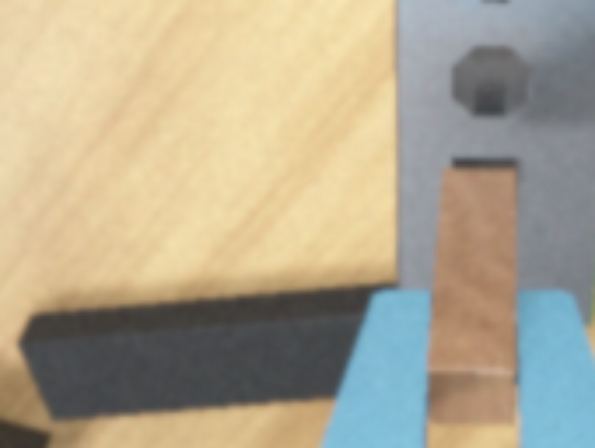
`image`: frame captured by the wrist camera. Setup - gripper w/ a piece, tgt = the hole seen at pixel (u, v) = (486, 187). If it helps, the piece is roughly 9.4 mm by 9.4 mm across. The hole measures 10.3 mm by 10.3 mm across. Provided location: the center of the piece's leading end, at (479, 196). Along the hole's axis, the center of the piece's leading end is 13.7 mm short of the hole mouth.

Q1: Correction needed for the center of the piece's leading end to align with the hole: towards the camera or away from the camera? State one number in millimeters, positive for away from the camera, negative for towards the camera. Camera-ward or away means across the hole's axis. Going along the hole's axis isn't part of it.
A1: 7.9
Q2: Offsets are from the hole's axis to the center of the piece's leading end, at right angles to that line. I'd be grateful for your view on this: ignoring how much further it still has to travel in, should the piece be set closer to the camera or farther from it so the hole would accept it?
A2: farther
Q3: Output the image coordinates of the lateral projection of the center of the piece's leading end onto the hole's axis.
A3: (487, 244)
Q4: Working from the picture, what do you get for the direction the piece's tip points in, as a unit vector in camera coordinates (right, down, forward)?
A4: [0.03, -0.65, 0.76]
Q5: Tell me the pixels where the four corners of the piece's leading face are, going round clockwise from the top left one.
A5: (442, 167), (516, 169), (514, 223), (444, 222)
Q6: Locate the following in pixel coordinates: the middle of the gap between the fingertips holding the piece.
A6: (473, 300)
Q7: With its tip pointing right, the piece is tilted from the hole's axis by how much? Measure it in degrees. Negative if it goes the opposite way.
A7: 2
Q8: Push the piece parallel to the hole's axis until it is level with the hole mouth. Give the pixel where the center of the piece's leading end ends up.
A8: (479, 140)
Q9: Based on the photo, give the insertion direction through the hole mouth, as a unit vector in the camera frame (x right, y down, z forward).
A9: [0.00, -0.57, 0.82]
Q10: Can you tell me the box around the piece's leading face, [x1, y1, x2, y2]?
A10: [442, 167, 516, 223]
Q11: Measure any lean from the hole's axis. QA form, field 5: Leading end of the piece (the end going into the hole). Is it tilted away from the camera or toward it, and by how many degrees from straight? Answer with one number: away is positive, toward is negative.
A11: -6°
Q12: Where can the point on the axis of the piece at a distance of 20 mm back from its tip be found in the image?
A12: (474, 307)
